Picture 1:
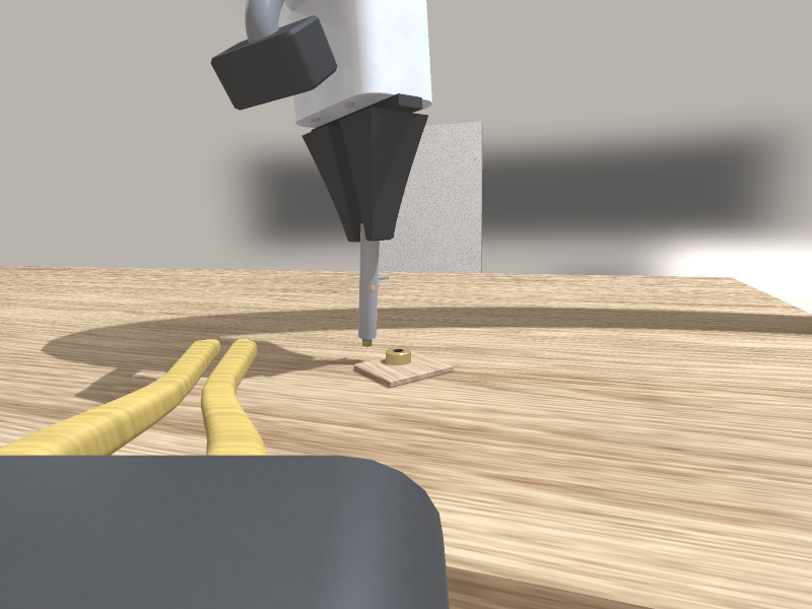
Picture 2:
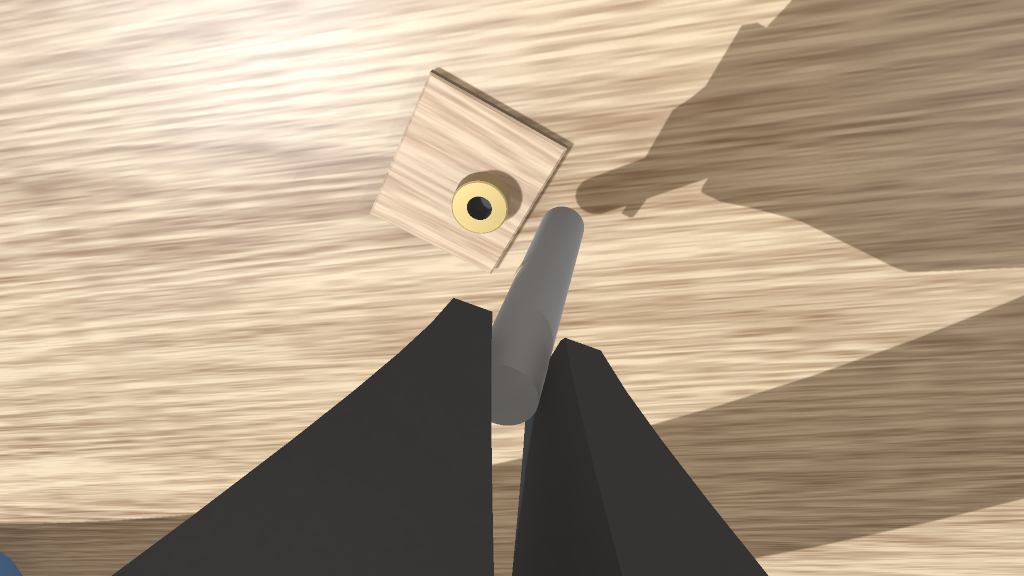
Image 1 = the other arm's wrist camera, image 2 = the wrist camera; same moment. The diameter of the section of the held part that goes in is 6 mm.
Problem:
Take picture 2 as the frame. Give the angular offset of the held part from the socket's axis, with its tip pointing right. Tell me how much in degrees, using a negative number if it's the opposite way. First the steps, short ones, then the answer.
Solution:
Tip at (565, 219)
50 mm back along its center line: (531, 313)
If it were straight, that would be at (563, 332)
The difference has a component of 35.3 px left
At about 5.42 px/mm, that's 35.3 / 5.42 = 6.5 mm
Its tail end leans asin(6.5 / 50) = 7° that way, so its tip points right
Answer: 7

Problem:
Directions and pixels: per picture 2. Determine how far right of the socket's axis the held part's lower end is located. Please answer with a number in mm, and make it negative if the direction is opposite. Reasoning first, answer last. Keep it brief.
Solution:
Tip at (565, 219), socket at (479, 208)
Gap along the axis ≈ 0.6 mm
Pushed straight in, it lands at (565, 218)
Its miss has a component of 86.4 px right
Scale that way ≈ 3.8 px/mm
Offset = 86.4 / 3.8 = 22.7 mm
Answer: 22.7

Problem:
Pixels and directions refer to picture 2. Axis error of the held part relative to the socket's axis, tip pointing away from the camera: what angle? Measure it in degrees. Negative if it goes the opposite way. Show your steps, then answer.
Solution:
If it were straight, the held part would be seen about 25° from end-on
It's seen about 21° from end-on
Its tail end leans 25 - 21 = 4° towards the camera, so its tip points away from the camera
Answer: 4
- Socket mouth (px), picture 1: (398, 350)
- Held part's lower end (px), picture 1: (367, 345)
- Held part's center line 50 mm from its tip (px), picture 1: (369, 265)
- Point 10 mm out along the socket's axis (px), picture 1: (397, 334)
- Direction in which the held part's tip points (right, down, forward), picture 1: [-0.05, 0.95, 0.30]
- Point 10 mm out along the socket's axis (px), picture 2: (473, 224)
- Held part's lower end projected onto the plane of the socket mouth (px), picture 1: (367, 345)
